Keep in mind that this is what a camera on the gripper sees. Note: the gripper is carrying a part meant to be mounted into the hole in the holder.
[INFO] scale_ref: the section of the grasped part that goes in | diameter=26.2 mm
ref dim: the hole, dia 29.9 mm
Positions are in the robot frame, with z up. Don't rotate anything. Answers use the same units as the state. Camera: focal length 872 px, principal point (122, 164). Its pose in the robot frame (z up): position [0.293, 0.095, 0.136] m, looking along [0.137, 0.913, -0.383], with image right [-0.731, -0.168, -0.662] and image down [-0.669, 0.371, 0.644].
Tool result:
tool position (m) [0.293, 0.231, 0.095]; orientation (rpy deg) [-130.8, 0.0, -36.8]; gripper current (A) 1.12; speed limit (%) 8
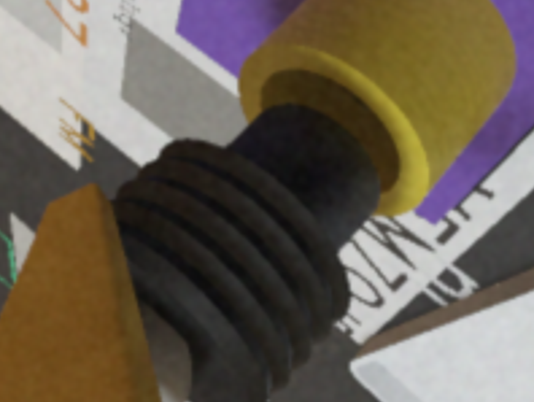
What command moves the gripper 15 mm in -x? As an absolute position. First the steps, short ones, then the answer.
Now at [0.293, 0.231, 0.095]
Move by [-0.015, 0.000, 0.000]
x: 0.293 - 0.015 = 0.278
y: 0.231 + 0.000 = 0.231
z: 0.095 + 0.000 = 0.095
Answer: [0.278, 0.231, 0.095]
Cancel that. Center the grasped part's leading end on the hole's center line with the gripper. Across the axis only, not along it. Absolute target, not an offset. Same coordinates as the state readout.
[0.295, 0.234, 0.095]
